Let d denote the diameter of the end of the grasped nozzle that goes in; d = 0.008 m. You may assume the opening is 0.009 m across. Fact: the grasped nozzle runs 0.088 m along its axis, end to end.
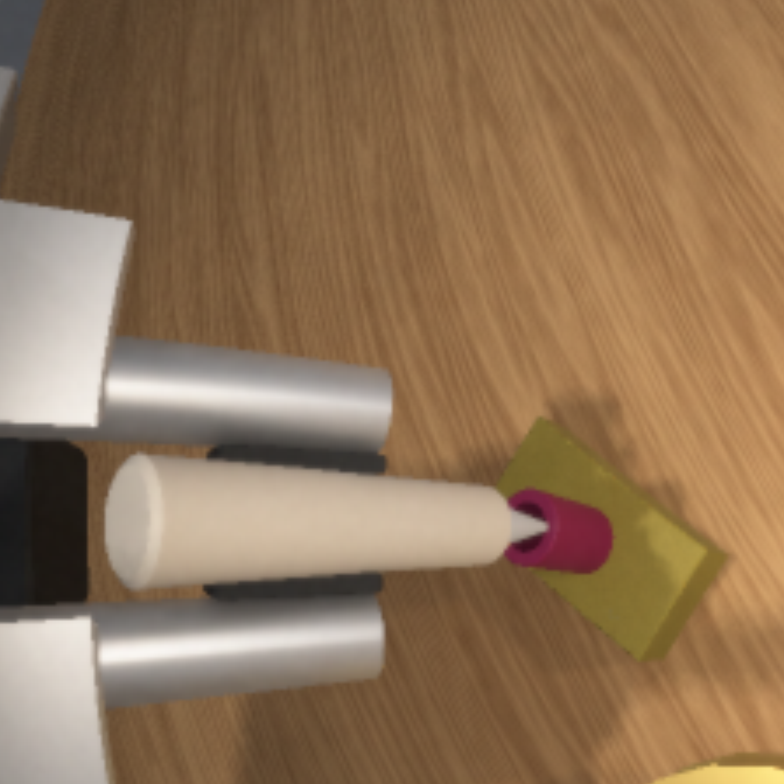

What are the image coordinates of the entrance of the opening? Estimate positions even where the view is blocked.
(525, 527)
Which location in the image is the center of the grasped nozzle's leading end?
(544, 527)
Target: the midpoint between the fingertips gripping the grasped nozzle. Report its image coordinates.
(370, 523)
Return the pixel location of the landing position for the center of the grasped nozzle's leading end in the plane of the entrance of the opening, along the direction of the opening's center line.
(544, 527)
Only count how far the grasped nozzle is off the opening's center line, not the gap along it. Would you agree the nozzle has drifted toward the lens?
Yes
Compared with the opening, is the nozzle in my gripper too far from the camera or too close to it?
It's too close to the camera.
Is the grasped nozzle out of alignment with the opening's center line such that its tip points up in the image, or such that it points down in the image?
up
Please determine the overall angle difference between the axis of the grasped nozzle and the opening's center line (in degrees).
6°
